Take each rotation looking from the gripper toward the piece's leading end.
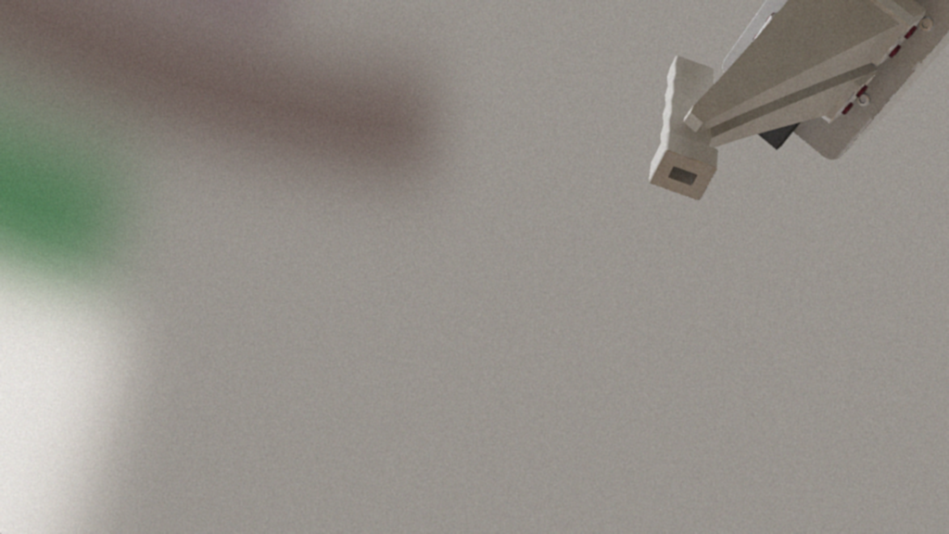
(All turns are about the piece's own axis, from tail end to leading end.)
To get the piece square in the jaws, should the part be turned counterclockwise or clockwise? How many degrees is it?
7° counterclockwise
